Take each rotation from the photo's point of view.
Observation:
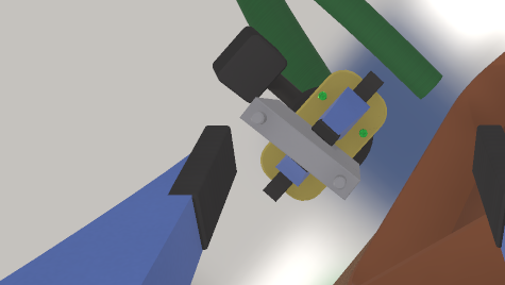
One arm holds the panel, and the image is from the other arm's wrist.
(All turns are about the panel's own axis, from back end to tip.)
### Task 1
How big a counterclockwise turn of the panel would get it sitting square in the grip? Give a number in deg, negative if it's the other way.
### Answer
-4

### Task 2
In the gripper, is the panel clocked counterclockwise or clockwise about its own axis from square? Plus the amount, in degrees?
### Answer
counterclockwise, 4°

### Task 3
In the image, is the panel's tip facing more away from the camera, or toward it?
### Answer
toward
